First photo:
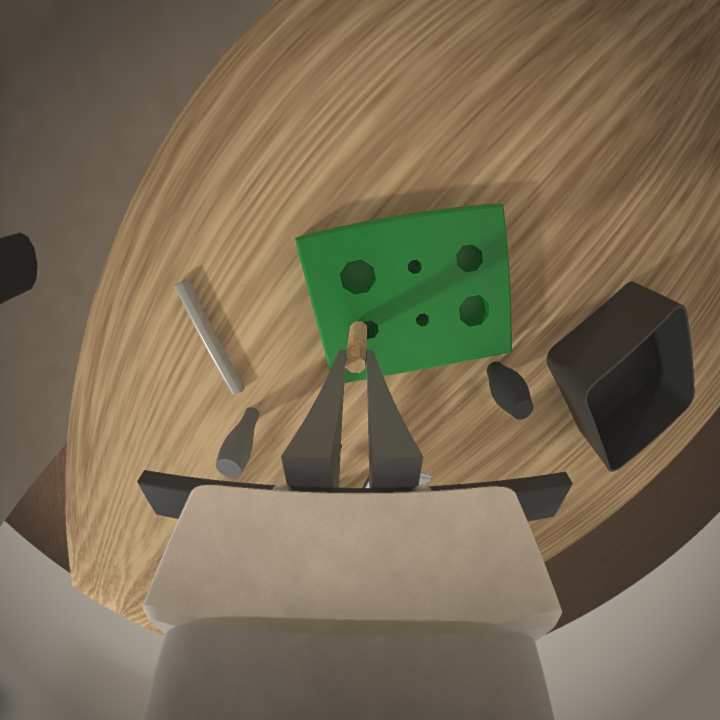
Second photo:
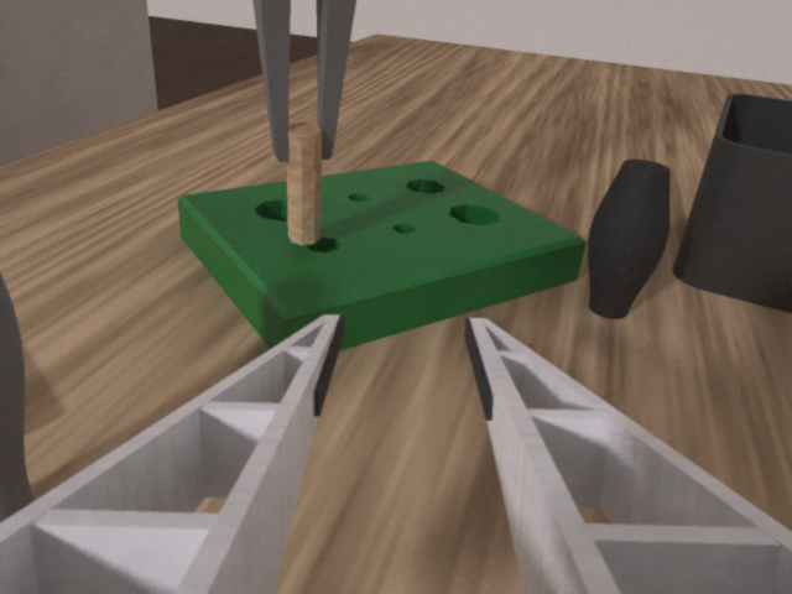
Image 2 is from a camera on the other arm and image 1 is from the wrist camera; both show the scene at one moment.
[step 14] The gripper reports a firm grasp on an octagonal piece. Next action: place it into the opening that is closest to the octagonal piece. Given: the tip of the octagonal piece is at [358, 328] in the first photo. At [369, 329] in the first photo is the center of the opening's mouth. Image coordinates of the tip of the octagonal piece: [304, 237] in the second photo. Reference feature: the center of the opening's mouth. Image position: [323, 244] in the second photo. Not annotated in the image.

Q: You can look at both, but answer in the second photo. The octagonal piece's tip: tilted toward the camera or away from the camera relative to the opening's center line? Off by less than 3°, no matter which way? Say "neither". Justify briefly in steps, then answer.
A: Tip at [304, 237]
30 mm back along its center line: [304, 154]
If it were straight, that would be at [304, 149]
The difference has a component of 3.6 px toward the camera
At about 1.0 px/mm, that's 3.6 / 1.0 = 3.6 mm
Its back end leans asin(3.6 / 30) = 7° that way, so its tip points away from the camera
So: away
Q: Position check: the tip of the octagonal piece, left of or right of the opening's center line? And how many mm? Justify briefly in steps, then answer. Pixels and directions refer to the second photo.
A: Tip at [304, 237], opening at [323, 244]
Gap along the axis ≈ 2.5 mm
Pushed straight in, it lands at [304, 244]
Its miss has a component of 19.2 px left
Scale that way ≈ 3.0 px/mm
Offset = 19.2 / 3.0 = 6.4 mm
So: left, 6.4 mm
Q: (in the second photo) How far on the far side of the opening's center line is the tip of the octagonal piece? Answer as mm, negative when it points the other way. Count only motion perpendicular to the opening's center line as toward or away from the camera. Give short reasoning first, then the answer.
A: The second photo: tip at [304, 237], opening at [323, 244]
The first photo: tip at [358, 328], opening at [369, 329]
Let g be the gap along the axis, d the offset away from the second photo's camera, and s the offset to the right in the second photo
s ≈ -6.4 mm
In the second photo it looks 2.2 mm out along the axis: 0.9 g + 0.43 d + 0.01 s = 2.2
In the first photo it looks -1.1 mm out along the axis: 0.37 g - 0.87 d + 0.32 s = -1.1
Solving: g = 2.5 mm, d = 0.0 mm
So: 0.0
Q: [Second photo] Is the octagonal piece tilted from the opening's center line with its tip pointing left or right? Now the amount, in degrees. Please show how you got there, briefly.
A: Tip at [304, 237]
30 mm back along its center line: [304, 154]
If it were straight, that would be at [304, 149]
The difference has a component of 0.7 px left
At about 3.27 px/mm, that's 0.7 / 3.27 = 0.2 mm
Its back end leans asin(0.2 / 30) = 0° that way
So: 0°
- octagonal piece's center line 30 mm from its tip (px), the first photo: [356, 355]
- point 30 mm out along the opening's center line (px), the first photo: [370, 351]
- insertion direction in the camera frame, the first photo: [0.00, -0.45, 0.89]
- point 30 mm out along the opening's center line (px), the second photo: [325, 158]
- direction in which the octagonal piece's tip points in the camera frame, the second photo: [-0.08, 0.81, 0.58]
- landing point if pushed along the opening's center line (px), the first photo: [358, 327]
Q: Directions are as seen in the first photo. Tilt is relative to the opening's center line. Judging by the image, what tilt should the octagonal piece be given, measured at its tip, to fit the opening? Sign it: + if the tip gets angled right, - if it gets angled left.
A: -2°
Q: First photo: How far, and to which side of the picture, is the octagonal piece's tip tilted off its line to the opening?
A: 2° to the right
